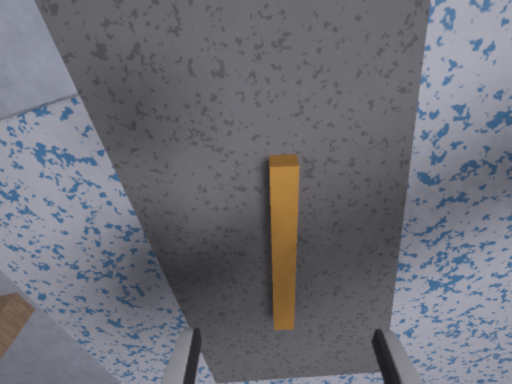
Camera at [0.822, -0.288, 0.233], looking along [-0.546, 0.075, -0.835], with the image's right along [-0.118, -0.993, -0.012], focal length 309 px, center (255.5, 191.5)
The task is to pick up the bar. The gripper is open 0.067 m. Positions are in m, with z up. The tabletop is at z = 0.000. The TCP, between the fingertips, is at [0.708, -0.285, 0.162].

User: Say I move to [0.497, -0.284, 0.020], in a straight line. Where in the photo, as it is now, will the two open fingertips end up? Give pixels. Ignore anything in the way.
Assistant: [259, 325] and [317, 325]

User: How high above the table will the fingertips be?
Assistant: 0.020 m

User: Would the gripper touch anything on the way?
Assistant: No
